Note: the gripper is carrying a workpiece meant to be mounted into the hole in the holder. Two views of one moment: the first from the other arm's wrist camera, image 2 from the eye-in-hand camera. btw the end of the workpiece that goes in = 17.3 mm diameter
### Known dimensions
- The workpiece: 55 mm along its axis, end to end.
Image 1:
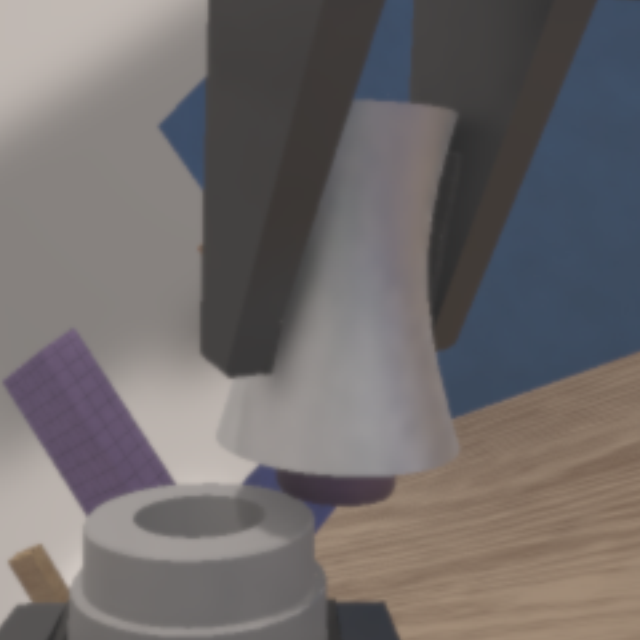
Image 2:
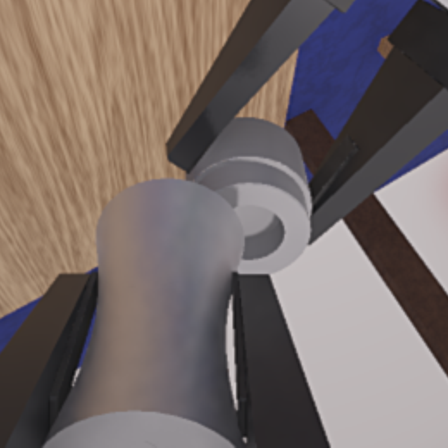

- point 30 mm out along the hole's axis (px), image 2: (258, 356)
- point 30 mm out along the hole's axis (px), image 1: (201, 289)
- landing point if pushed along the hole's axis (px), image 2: (172, 213)
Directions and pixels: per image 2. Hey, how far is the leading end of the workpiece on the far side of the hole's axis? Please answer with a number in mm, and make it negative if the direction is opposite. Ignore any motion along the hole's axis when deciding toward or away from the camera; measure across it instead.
-6.2
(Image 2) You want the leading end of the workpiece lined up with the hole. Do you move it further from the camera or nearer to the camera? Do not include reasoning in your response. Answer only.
further
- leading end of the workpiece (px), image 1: (335, 487)
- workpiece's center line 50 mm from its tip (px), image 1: (341, 143)
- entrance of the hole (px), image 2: (249, 233)
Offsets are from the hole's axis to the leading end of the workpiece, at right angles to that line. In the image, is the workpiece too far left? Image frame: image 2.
Yes
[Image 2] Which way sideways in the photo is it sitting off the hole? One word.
left
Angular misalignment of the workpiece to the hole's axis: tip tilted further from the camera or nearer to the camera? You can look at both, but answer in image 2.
further
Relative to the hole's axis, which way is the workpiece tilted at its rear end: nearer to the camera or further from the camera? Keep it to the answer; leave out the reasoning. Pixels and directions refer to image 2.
nearer
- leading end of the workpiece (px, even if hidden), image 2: (172, 218)
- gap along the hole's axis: 1.6 mm
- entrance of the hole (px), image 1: (200, 515)
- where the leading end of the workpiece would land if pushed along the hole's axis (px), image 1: (335, 499)
